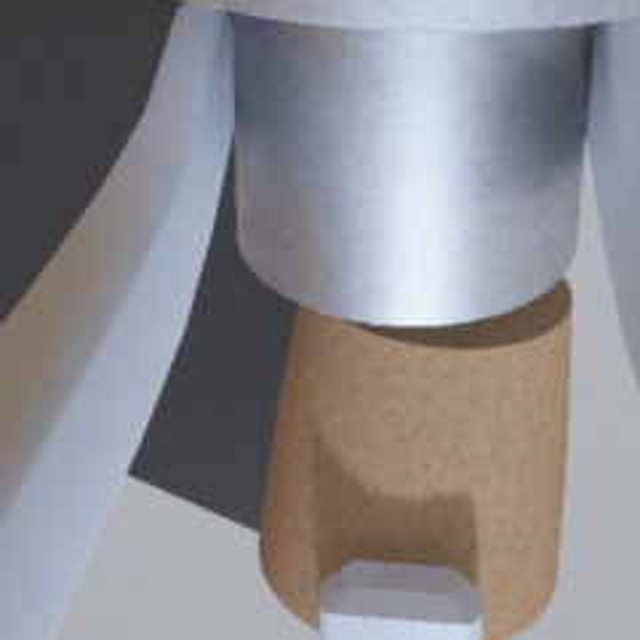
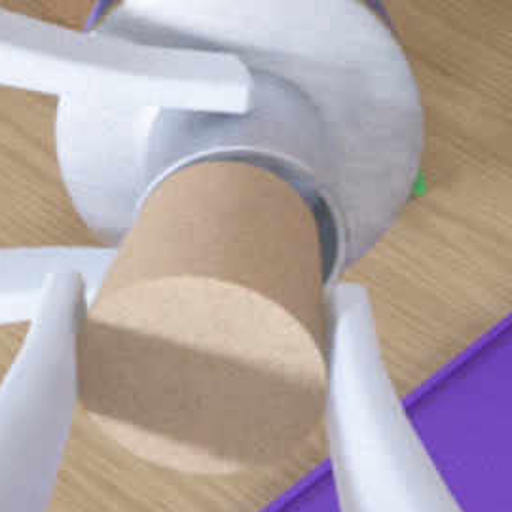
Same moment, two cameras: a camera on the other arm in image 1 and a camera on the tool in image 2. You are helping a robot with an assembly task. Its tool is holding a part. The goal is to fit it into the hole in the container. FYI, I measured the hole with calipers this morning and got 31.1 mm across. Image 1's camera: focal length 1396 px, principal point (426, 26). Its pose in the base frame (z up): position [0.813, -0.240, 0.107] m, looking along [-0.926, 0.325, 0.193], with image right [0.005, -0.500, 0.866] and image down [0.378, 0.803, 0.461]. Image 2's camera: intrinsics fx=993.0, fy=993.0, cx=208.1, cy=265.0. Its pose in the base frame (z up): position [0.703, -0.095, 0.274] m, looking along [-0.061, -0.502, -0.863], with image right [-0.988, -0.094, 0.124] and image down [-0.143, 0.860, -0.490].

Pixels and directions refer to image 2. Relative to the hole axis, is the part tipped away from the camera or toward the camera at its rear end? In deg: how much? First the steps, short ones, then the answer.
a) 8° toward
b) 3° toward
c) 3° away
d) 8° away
Leading end at (228, 240)
30 mm back along its center line: (199, 370)
If it were straight, that would be at (226, 361)
The difference has a component of 9.7 px away from the camera
At about 6.33 px/mm, that's 9.7 / 6.33 = 1.5 mm
Its rear end leans asin(1.5 / 30) = 3° that way, so its leading end points toward the camera
So: c

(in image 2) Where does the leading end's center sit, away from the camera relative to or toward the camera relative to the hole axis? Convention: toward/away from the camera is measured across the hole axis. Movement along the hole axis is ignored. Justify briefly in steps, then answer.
Image 2: leading end at (228, 240), hole at (239, 247)
Image 1: leading end at (439, 280), hole at (407, 231)
Let g be the gap along the axis, d the offset away from image 2's camera, and s the offset to the right in image 2
s ≈ -1.7 mm
In image 2 it looks -1.0 mm out along the axis: 0.51 g + 0.86 d + 0.01 s = -1.0
In image 1 it looks 4.8 mm out along the axis: 0.86 g - 0.08 d - 0.5 s = 4.8
Solving: g = 4.3 mm, d = -3.7 mm
So: Toward

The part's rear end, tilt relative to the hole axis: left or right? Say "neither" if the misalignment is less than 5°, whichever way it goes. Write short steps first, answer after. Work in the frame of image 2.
Leading end at (228, 240)
30 mm back along its center line: (199, 370)
If it were straight, that would be at (226, 361)
The difference has a component of 26.8 px left
At about 7.94 px/mm, that's 26.8 / 7.94 = 3.4 mm
Its rear end leans asin(3.4 / 30) = 7° that way, so its leading end points right
So: Left
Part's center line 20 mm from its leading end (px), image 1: (419, 452)
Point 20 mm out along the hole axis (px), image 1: (402, 393)
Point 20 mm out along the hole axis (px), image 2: (239, 320)
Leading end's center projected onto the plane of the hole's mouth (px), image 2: (228, 226)
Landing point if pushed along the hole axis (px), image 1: (440, 244)

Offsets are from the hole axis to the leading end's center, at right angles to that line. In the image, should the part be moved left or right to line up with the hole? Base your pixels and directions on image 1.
Left

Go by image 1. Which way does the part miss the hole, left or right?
right
